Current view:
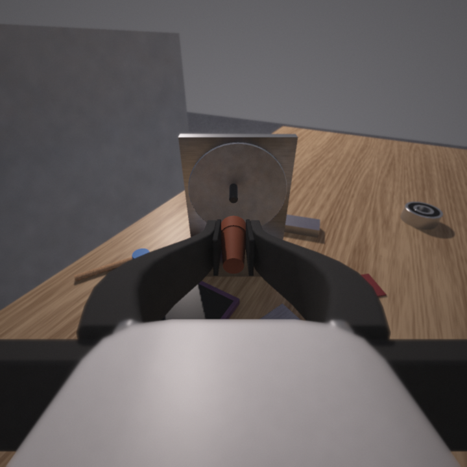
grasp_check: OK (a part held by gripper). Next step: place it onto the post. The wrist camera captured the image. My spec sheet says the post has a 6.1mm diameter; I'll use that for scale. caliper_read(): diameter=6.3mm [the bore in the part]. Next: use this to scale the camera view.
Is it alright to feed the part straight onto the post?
Yes. It's lined up and straight, so guide it straight on.
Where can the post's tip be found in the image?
[233, 200]
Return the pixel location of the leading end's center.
[233, 226]
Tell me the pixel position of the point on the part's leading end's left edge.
[220, 226]
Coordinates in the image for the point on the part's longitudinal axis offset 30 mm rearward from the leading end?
[233, 261]
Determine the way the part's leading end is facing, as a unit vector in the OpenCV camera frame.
[0.00, -0.59, 0.81]
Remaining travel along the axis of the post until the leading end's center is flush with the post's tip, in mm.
32 mm
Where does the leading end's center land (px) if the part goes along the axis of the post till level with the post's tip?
[233, 200]
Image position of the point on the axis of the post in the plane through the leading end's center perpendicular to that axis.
[233, 226]
